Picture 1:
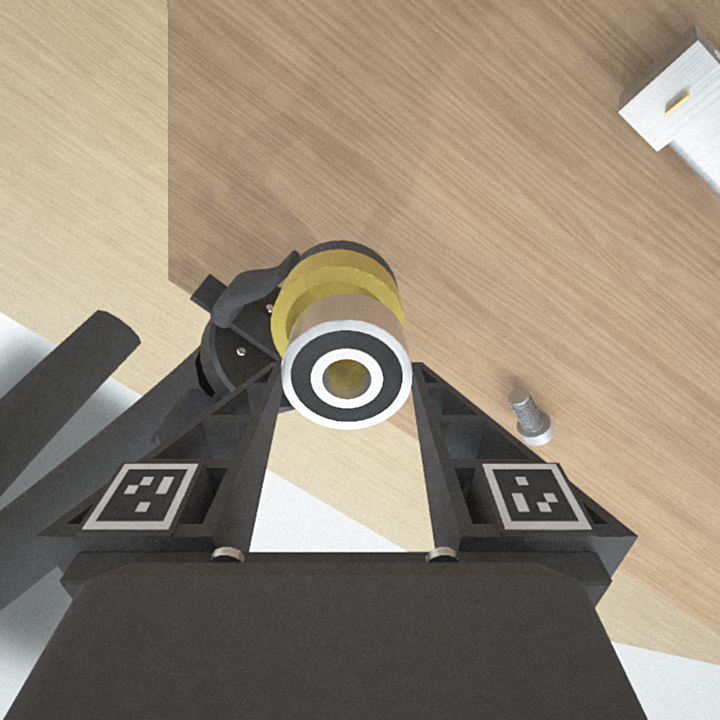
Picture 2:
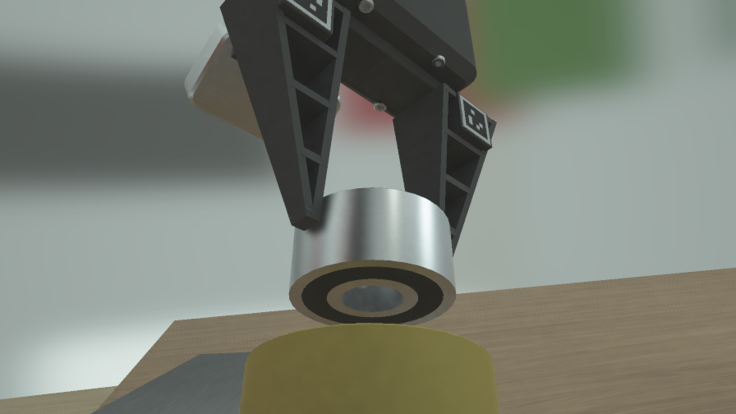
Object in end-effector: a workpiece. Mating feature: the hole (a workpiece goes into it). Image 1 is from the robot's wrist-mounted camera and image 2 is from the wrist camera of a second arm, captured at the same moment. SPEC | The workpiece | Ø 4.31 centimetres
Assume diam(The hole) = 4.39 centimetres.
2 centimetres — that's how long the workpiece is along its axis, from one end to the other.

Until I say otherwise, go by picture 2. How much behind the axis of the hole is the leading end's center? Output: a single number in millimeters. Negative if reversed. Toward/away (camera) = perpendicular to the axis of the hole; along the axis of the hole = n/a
6.0
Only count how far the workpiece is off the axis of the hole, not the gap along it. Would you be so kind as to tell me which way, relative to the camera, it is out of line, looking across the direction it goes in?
Away from the camera
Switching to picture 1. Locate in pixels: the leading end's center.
(348, 348)
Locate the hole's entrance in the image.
(338, 331)
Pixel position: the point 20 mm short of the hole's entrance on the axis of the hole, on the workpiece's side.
(336, 357)
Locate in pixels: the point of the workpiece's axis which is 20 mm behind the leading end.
(346, 379)
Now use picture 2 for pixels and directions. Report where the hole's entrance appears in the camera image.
(369, 368)
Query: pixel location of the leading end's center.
(372, 299)
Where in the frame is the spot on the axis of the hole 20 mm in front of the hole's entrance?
(369, 289)
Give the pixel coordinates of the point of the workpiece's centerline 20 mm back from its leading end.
(372, 233)
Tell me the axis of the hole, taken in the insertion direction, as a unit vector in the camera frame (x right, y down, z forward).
[0.00, 0.83, -0.56]
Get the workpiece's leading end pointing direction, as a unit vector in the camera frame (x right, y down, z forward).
[0.00, 0.83, -0.56]
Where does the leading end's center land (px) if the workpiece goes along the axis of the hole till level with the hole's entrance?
(372, 376)
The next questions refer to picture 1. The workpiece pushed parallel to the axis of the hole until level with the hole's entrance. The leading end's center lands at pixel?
(349, 323)
